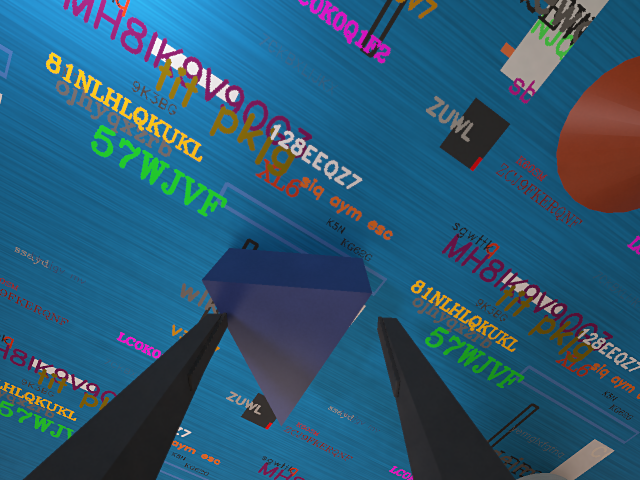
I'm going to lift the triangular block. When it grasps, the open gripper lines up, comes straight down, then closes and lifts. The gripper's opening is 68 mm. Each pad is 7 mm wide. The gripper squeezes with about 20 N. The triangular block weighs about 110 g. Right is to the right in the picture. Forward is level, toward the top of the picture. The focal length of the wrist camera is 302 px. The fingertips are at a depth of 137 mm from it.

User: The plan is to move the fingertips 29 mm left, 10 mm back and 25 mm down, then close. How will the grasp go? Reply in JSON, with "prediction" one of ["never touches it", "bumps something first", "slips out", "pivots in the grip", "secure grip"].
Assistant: {"prediction": "bumps something first"}

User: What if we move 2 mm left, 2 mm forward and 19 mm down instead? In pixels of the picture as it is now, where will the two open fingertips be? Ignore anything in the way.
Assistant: [234, 294] and [367, 297]

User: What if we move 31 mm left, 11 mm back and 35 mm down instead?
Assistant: [196, 299] and [313, 301]
